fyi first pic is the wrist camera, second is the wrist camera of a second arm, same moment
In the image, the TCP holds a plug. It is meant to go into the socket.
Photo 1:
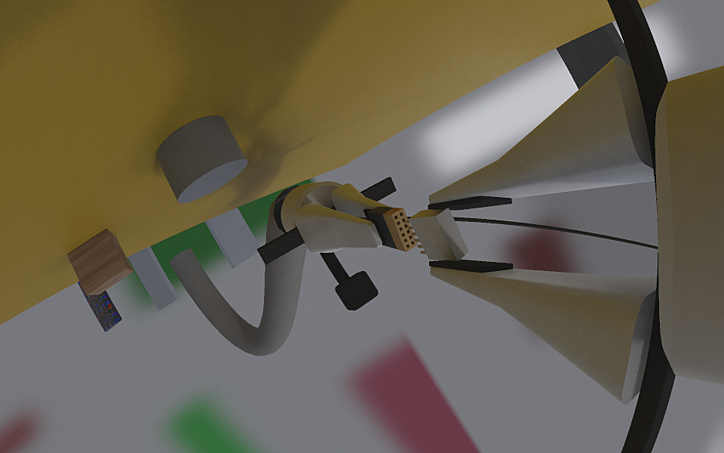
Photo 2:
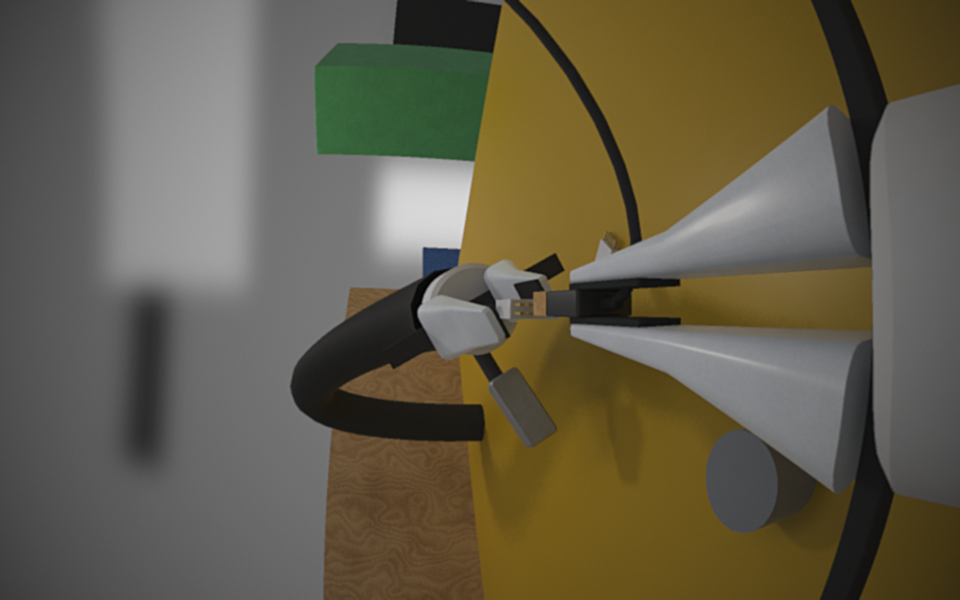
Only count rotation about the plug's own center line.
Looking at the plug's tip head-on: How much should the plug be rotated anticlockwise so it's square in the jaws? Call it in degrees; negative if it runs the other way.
30.4
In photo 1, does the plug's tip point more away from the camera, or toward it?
Away
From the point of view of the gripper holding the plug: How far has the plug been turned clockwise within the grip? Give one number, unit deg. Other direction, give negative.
-30.4
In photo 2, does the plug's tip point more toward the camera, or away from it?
Toward
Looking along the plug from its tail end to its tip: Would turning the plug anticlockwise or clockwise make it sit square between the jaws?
Clockwise
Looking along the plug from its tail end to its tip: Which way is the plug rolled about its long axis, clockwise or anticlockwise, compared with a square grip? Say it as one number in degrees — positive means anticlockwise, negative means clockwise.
30.4
